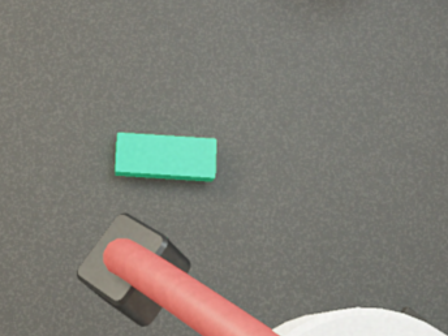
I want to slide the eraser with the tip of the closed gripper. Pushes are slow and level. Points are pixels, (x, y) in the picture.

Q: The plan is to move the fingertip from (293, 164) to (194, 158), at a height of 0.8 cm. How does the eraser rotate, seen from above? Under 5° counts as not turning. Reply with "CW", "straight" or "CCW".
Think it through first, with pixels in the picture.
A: In the picture, it goes mostly left.
The center of mass is at (165, 157).
The push's line passes through the center of mass.
Pushing left, through the center of mass, slides it with almost no turn.
Answer: straight
